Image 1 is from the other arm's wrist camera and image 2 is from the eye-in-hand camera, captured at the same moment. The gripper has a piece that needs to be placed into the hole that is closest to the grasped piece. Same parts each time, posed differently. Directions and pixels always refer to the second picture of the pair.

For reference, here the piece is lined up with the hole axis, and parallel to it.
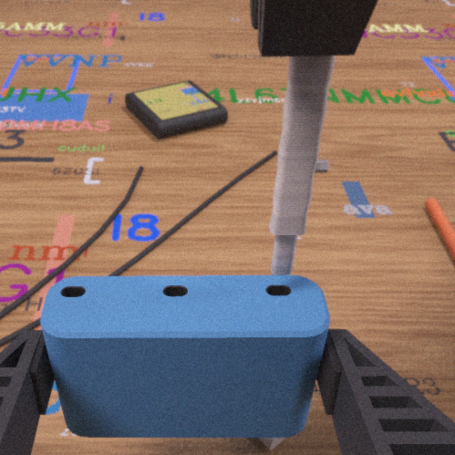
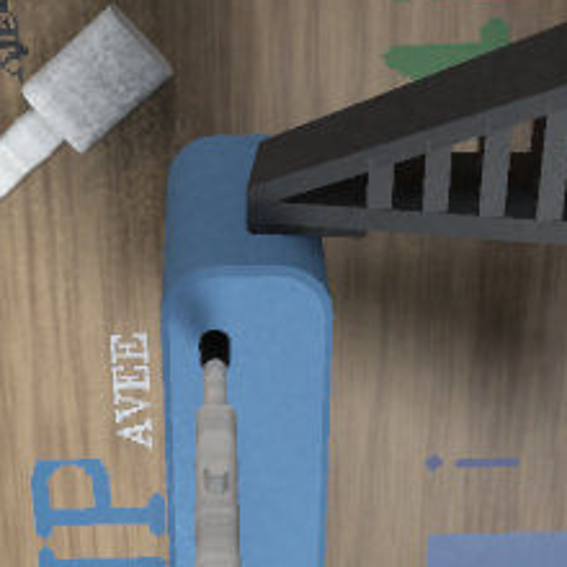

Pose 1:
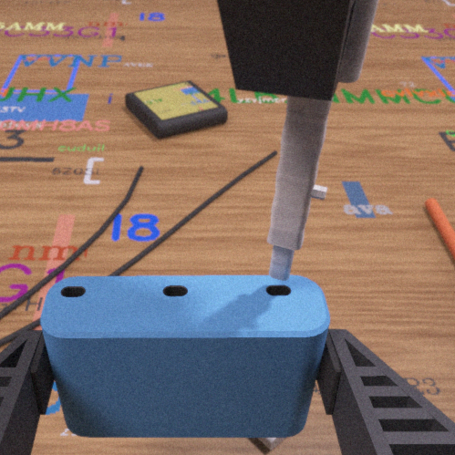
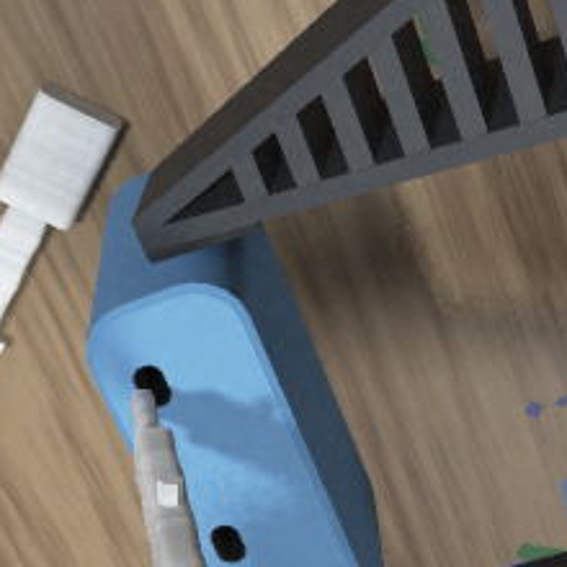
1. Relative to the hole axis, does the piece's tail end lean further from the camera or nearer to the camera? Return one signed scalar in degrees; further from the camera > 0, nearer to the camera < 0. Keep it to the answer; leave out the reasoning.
-3.5
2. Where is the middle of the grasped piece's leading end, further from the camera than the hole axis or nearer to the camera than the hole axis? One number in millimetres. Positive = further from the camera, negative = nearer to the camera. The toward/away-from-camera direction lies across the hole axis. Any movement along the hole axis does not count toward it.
0.6
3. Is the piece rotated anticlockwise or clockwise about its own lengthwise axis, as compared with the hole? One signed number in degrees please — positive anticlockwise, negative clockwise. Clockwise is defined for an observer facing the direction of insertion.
-21.2
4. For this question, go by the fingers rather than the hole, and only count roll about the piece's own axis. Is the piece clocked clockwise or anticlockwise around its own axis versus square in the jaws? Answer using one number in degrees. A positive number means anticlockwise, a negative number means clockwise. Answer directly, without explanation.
0.1
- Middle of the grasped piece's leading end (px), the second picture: (142, 406)
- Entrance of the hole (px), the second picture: (152, 386)
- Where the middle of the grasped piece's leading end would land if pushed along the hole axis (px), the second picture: (144, 390)

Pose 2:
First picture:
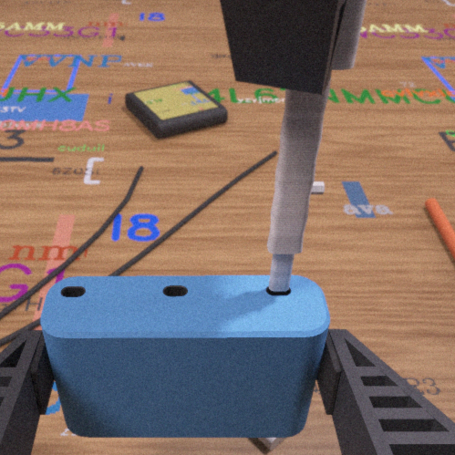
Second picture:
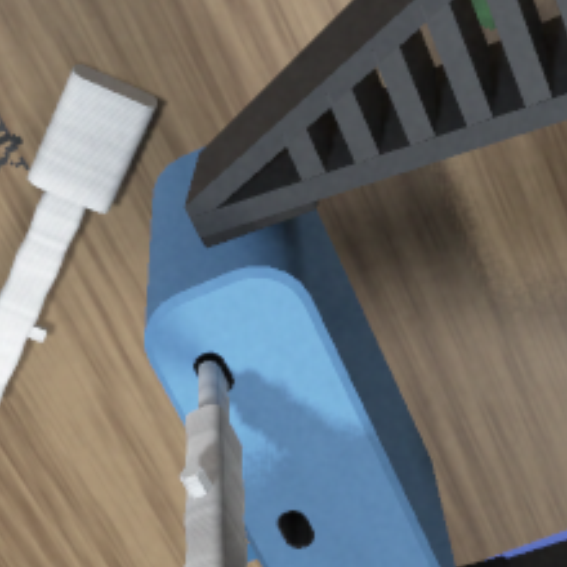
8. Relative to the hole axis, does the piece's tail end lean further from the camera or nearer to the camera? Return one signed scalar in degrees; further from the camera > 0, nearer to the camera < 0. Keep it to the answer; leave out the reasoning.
-0.1
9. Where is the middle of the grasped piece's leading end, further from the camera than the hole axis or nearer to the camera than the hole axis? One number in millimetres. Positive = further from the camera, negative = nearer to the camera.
0.1
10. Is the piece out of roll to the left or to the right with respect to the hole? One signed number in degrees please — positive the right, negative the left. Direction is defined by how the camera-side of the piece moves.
0.0
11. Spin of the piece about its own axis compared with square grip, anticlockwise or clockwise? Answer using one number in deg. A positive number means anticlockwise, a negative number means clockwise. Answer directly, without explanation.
23.8
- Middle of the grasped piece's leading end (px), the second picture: (213, 377)
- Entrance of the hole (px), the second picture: (213, 374)
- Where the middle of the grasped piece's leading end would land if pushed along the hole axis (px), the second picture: (213, 374)

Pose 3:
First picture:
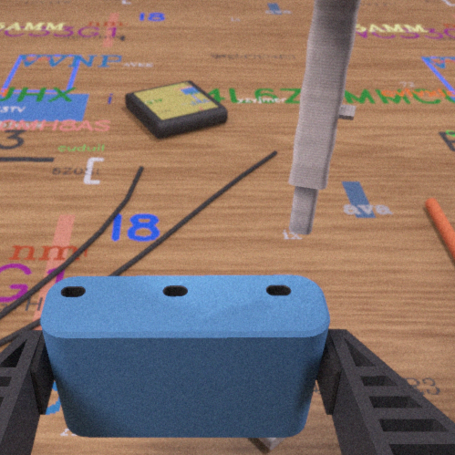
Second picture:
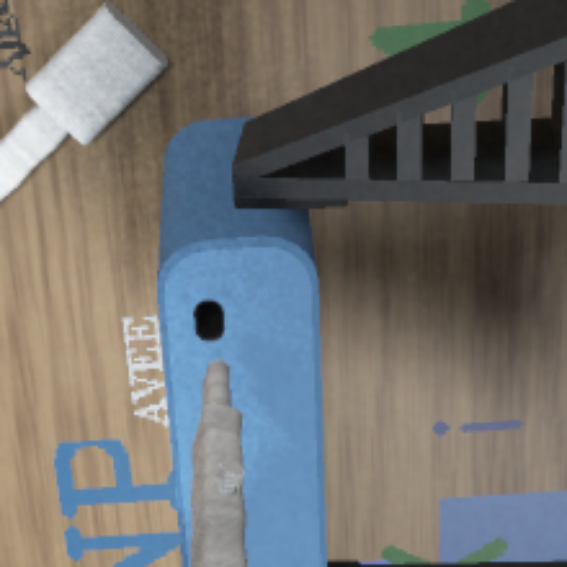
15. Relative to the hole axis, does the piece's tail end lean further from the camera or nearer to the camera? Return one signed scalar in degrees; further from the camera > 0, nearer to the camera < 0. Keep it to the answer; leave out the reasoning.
0.0
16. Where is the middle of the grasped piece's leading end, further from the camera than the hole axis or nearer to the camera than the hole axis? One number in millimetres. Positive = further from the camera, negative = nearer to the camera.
-2.8
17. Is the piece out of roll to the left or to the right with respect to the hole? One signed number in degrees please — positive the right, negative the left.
17.3
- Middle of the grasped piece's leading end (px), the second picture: (215, 376)
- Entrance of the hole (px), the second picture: (209, 320)
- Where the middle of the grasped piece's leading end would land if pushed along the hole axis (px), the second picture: (214, 302)

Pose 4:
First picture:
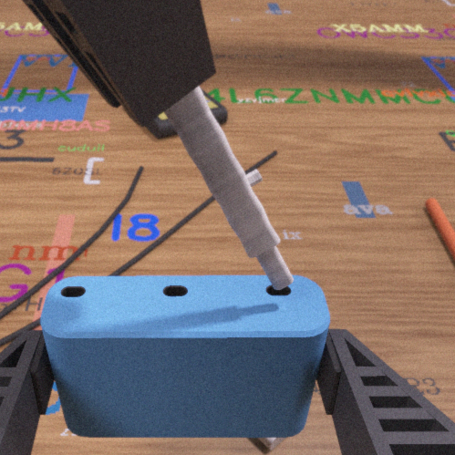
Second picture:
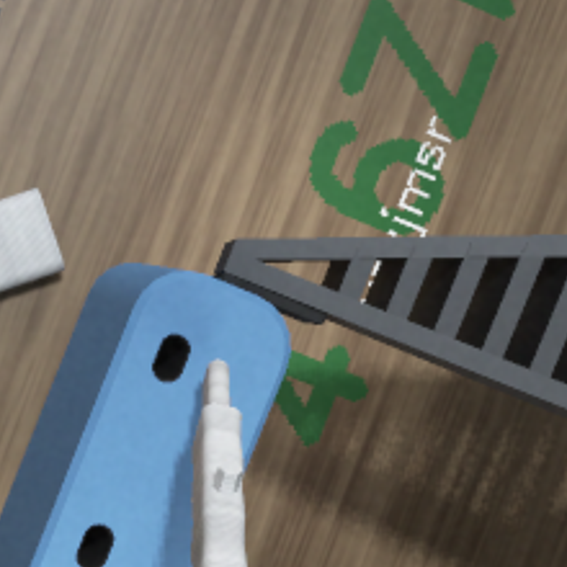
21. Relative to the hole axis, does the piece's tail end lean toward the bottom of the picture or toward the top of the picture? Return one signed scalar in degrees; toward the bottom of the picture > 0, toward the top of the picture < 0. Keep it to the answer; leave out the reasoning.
24.9
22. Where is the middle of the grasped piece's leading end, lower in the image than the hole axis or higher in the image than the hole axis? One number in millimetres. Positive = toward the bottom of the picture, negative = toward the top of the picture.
1.8
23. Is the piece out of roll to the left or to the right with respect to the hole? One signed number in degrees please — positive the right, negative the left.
-12.8
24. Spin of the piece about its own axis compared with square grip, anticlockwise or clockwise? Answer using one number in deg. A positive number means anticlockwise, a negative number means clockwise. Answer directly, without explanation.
-13.2
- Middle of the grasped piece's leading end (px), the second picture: (215, 376)
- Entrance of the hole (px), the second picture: (171, 358)
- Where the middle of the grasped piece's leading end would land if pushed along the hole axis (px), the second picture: (204, 372)

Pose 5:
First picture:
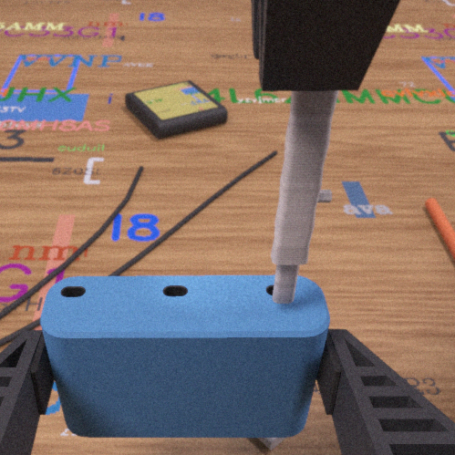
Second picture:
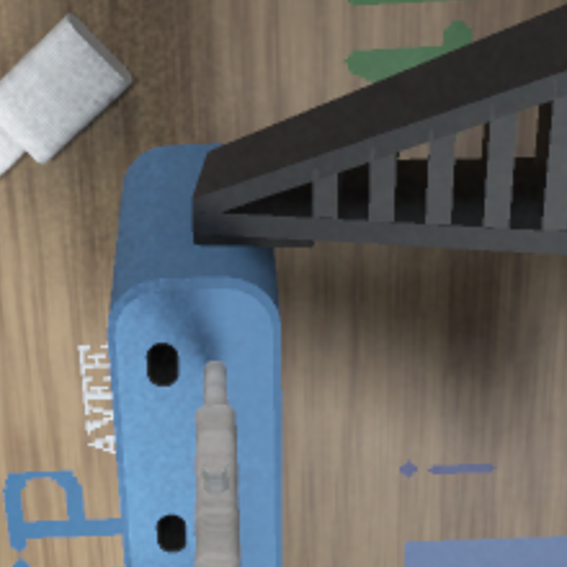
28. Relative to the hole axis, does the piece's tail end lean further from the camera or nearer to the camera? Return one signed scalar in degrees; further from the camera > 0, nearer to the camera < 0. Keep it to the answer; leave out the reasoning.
0.0
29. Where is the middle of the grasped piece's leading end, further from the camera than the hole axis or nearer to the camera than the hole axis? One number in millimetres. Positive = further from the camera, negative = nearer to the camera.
-0.2
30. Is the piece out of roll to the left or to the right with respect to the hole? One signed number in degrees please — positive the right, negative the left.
-0.2
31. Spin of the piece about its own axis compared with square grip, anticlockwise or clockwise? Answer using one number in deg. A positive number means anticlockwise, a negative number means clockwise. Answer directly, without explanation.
1.2
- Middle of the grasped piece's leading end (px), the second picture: (215, 377)
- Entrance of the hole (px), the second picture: (162, 365)
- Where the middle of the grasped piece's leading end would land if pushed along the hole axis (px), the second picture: (215, 364)
